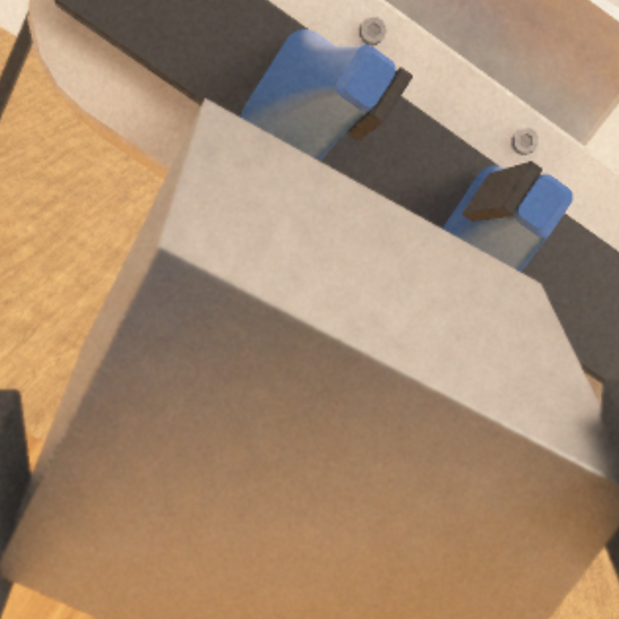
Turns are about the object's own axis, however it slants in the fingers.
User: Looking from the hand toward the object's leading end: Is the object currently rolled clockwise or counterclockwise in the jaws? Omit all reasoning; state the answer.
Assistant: clockwise
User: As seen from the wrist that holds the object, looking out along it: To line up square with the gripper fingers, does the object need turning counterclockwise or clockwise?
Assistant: counterclockwise
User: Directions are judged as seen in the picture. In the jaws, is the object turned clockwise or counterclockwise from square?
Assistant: clockwise
